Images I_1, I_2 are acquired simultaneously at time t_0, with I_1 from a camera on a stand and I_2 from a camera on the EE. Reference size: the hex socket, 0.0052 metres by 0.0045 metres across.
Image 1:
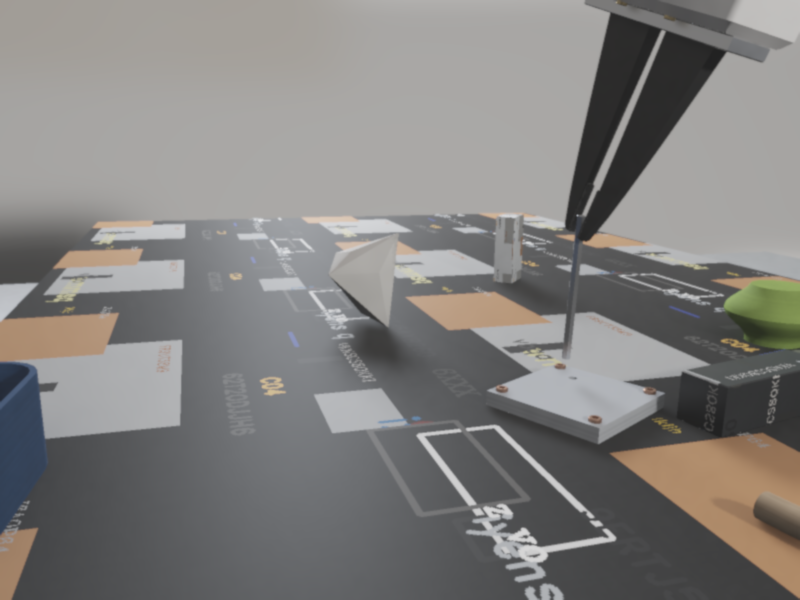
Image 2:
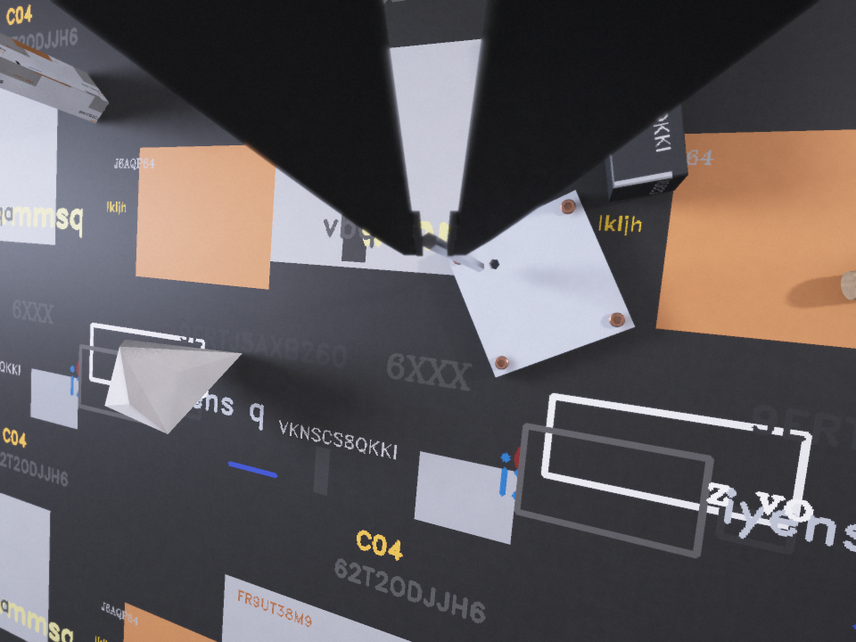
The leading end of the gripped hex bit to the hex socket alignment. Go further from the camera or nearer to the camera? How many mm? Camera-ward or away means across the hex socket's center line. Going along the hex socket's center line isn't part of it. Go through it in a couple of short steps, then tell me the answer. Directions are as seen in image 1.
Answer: Tip at [565, 358], hex socket at [572, 378]
Gap along the axis ≈ 9.9 mm
Pushed straight in, it lands at [564, 375]
Its miss has a component of 1.6 px further from the camera
Scale that way ≈ 0.6 px/mm
Offset = 1.6 / 0.6 = 2.7 mm
Answer: Nearer, 2.7 mm
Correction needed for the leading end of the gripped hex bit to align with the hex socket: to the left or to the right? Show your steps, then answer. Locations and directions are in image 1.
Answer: Tip at [565, 358], hex socket at [572, 378]
Gap along the axis ≈ 9.9 mm
Pushed straight in, it lands at [564, 375]
Its miss has a component of 8.2 px to the left
Scale that way ≈ 1.89 px/mm
Offset = 8.2 / 1.89 = 4.3 mm
Answer: Right
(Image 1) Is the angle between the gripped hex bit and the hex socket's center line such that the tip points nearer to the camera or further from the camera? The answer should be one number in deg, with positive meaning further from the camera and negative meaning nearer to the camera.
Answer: 1
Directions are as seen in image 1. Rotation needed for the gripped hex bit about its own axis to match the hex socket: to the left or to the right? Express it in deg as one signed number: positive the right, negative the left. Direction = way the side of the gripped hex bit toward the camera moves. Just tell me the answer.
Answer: 21
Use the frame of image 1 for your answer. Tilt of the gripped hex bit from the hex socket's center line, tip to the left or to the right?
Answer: Left
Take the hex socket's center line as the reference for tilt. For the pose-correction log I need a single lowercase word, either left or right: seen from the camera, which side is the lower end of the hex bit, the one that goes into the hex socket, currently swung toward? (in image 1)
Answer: left
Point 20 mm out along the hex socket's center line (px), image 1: [575, 342]
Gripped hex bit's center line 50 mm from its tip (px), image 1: [575, 268]
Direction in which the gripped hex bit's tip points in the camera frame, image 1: [-0.04, 0.96, 0.26]
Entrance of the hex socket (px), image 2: [494, 264]
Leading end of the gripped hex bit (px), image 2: [479, 266]
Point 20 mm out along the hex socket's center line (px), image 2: [485, 260]
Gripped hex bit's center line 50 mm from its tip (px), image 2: [453, 253]
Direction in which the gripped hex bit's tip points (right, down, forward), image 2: [0.28, -0.03, 0.96]
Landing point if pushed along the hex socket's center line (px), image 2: [484, 268]
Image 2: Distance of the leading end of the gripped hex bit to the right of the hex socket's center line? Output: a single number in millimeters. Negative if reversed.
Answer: -4.7
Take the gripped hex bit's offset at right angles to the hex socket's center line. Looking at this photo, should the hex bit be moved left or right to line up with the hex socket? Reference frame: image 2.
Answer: It should be moved right.
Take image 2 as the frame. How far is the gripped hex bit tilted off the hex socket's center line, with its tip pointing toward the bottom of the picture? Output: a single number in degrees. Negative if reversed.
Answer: 1
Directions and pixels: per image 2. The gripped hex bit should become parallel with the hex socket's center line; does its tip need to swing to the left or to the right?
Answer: Right
